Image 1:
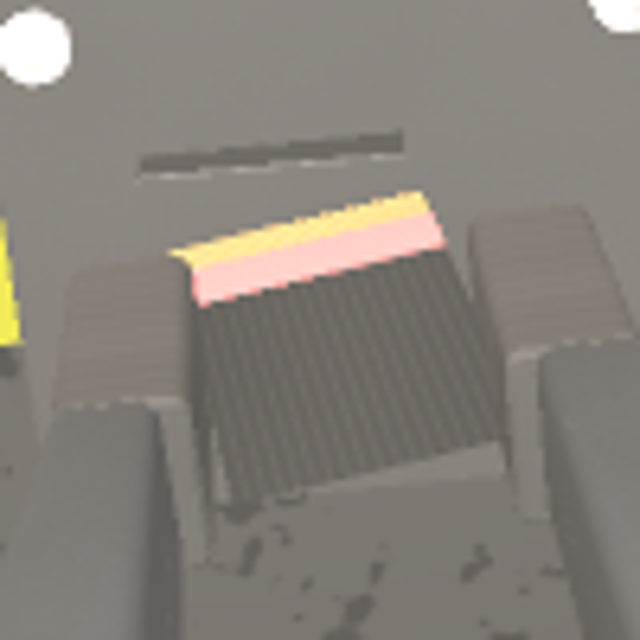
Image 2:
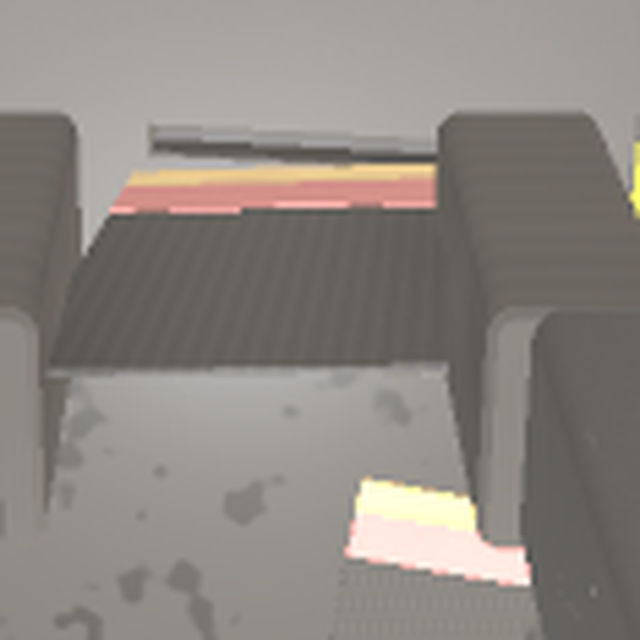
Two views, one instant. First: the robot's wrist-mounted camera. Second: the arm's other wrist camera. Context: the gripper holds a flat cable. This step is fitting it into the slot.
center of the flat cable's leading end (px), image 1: [296, 224]
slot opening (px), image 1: [271, 156]
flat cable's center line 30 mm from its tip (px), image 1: [358, 401]
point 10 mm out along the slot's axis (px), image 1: [278, 205]
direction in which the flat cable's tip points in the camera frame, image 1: [-0.17, -0.55, 0.82]
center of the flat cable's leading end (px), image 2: [291, 171]
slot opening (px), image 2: [307, 148]
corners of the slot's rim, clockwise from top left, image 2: [152, 128], [464, 145], [462, 168], [151, 151]
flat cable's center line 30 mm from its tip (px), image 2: [246, 310]
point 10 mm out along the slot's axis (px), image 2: [309, 185]
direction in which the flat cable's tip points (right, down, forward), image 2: [0.11, -0.26, 0.96]
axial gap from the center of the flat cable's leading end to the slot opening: 11.3 mm
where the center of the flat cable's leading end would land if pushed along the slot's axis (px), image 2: [290, 130]
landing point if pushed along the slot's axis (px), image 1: [288, 168]

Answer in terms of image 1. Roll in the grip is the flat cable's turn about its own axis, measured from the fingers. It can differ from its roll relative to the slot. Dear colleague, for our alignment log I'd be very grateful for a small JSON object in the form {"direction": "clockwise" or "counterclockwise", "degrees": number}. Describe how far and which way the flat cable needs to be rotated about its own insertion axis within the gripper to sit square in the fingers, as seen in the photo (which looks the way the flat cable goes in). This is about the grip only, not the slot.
{"direction": "clockwise", "degrees": 3.5}

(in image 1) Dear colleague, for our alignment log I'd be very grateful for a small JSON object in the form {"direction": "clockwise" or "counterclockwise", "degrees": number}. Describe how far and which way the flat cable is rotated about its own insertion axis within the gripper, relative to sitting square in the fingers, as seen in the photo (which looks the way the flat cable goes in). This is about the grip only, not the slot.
{"direction": "counterclockwise", "degrees": 3.5}

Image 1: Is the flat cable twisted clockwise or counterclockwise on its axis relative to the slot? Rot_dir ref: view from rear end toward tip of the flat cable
counterclockwise

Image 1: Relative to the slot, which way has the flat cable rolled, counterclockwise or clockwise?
counterclockwise

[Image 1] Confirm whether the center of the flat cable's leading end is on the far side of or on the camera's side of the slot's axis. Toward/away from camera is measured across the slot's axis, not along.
far side

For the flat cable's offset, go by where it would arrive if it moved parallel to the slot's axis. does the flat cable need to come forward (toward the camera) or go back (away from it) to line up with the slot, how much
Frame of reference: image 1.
forward, 1.5 mm

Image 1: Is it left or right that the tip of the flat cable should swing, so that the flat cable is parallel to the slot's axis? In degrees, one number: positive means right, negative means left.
5.4

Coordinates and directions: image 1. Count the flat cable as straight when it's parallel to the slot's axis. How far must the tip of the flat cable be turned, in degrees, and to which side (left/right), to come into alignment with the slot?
5.4 degrees, right
